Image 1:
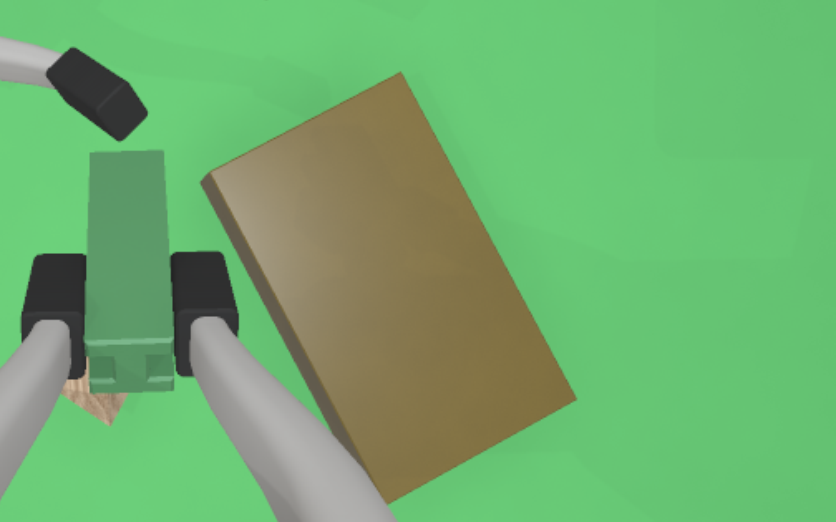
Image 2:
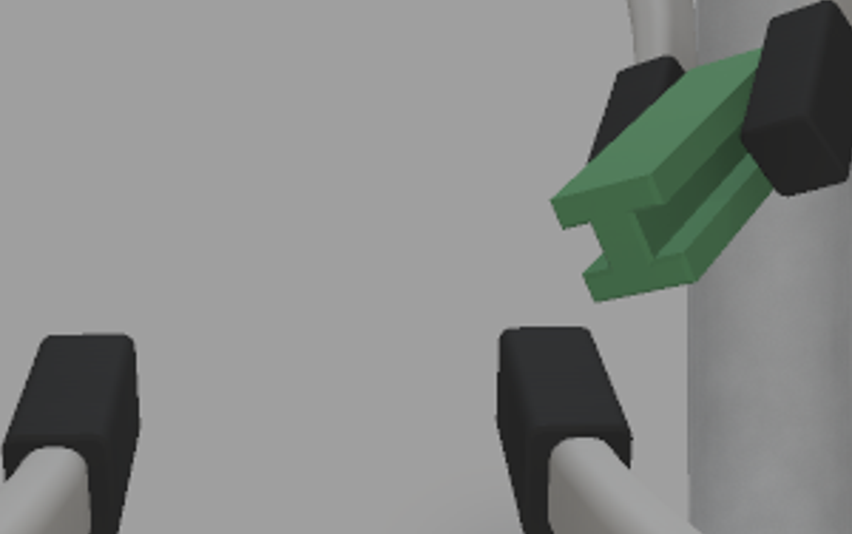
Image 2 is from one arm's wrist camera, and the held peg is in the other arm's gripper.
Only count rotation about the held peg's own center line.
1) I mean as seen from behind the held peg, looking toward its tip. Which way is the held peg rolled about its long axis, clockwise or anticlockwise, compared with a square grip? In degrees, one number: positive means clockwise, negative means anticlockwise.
-1
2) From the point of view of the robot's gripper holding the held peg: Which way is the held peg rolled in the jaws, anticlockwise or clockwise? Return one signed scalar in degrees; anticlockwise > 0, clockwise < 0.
1
